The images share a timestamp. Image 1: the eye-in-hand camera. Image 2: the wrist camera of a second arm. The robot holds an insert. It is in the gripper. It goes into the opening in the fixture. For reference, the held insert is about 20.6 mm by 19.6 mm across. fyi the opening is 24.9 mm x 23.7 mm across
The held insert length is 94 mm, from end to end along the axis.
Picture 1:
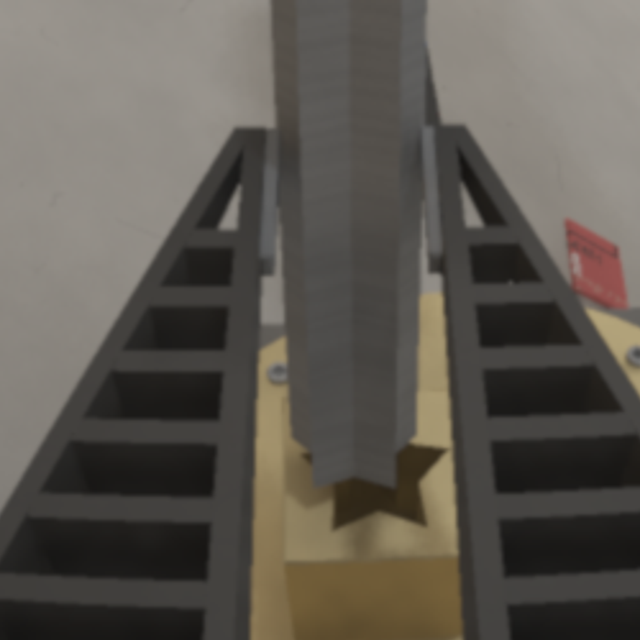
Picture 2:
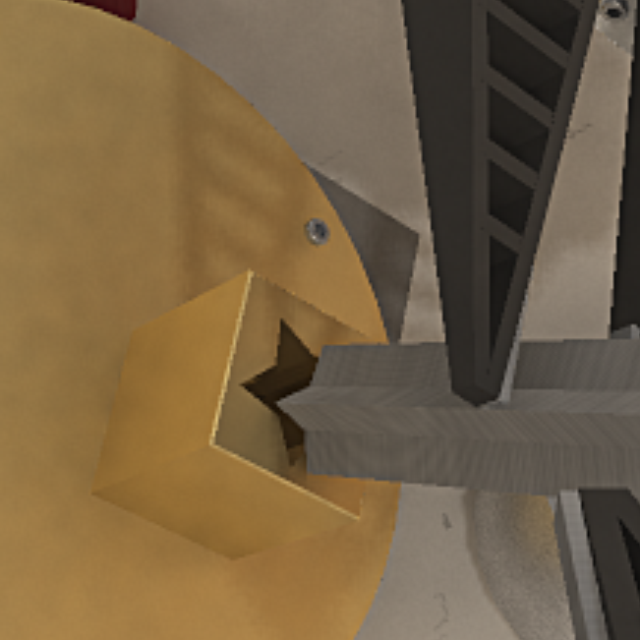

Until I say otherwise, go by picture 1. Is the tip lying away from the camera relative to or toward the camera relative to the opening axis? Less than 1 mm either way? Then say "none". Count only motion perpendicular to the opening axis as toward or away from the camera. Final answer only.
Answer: away
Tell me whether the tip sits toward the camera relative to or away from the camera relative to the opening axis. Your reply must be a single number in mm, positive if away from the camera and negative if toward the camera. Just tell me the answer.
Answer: 2.3
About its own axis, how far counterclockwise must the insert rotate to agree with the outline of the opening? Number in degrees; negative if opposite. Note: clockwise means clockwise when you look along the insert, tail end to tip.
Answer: 1.6
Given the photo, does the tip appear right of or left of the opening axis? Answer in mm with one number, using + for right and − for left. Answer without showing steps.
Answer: -3.6
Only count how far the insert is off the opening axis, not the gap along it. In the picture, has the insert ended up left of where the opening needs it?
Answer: Yes
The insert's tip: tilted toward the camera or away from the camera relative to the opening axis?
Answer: toward
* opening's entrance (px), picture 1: (376, 472)
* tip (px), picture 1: (353, 450)
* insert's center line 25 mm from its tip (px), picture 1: (352, 328)
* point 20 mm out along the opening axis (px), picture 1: (377, 408)
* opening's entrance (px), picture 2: (305, 394)
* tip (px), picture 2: (332, 412)
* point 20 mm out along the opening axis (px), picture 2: (386, 361)
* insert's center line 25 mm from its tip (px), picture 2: (423, 415)
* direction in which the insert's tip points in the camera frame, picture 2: [-0.50, -0.04, 0.86]
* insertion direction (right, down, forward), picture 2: [-0.59, 0.22, 0.77]
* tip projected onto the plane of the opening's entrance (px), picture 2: (319, 417)
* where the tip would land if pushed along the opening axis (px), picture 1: (353, 461)
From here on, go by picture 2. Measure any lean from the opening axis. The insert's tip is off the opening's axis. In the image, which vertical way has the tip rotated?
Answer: Up
